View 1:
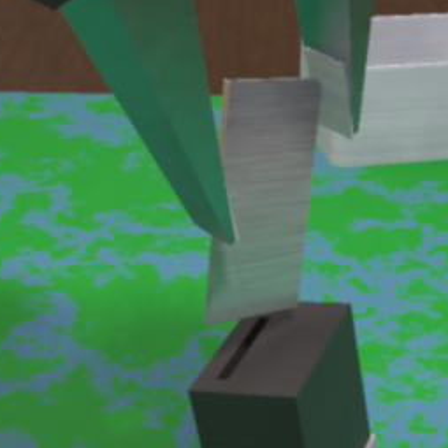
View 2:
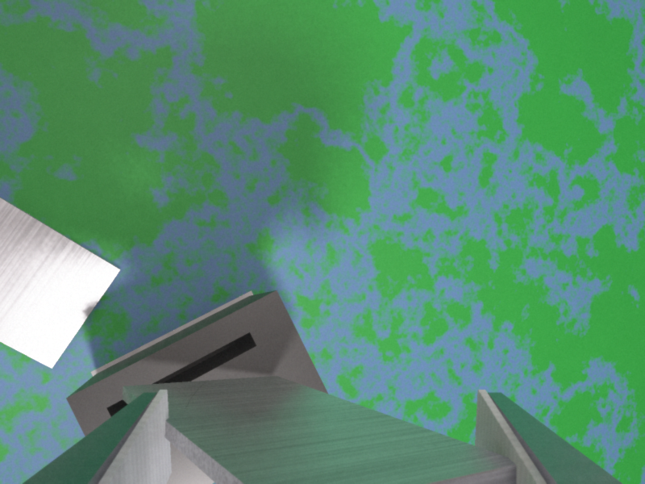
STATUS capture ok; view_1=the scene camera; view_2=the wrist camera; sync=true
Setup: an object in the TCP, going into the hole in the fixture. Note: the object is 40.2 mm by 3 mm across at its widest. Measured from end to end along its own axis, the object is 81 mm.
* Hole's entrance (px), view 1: [244, 346]
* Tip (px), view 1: [252, 314]
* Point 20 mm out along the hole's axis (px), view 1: [234, 296]
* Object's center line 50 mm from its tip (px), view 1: [266, 173]
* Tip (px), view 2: [204, 386]
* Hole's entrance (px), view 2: [184, 375]
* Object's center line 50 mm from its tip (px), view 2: [302, 436]
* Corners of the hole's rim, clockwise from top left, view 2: [106, 407], [249, 332], [256, 345], [113, 422]
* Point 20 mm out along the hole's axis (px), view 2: [186, 385]
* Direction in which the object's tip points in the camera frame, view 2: [-0.52, 0.04, 0.85]
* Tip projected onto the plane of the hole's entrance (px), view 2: [202, 381]
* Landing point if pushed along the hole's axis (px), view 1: [257, 341]
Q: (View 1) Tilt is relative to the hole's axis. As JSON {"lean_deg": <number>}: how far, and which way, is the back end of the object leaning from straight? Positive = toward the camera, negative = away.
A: {"lean_deg": -7}
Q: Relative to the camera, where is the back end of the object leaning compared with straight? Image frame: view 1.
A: Away from the camera
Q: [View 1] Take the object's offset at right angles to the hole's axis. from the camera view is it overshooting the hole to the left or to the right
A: to the right
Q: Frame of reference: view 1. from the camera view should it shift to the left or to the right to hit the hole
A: to the left
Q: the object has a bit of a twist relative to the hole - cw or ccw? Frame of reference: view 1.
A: cw
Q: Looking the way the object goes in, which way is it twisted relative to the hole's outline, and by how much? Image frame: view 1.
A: Clockwise, 28°
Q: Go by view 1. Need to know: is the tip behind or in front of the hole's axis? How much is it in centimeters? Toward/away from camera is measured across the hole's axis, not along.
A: Behind, 0.15 cm
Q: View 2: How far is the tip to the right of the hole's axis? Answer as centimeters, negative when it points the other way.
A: +0.48
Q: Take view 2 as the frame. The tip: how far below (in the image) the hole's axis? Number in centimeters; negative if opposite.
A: +0.16
